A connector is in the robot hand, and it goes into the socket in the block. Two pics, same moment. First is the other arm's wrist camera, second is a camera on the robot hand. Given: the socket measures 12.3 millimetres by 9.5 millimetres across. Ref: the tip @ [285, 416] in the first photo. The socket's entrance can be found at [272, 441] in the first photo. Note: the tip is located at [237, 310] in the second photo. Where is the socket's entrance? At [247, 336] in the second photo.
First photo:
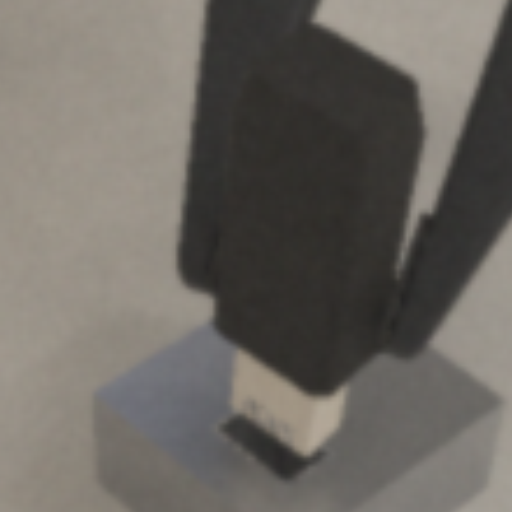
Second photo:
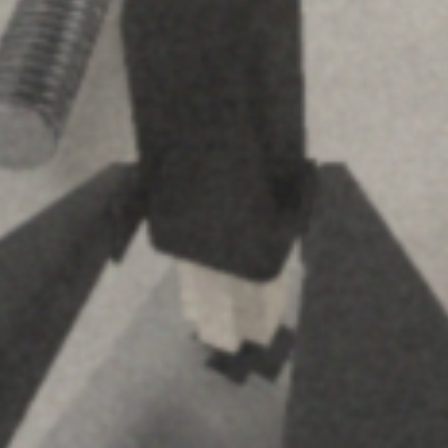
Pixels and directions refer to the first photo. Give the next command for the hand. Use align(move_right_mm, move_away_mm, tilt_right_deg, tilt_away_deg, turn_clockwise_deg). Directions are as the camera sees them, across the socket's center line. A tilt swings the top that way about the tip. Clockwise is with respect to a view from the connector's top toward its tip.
align(-1.3, 0.7, -2, 6, 7)
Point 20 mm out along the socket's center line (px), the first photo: [281, 322]
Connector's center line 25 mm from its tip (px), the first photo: [305, 277]
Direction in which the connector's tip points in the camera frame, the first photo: [-0.05, 0.52, 0.85]
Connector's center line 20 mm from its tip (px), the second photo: [227, 199]
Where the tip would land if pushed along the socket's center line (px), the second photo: [237, 333]
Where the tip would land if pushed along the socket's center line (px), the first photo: [282, 446]
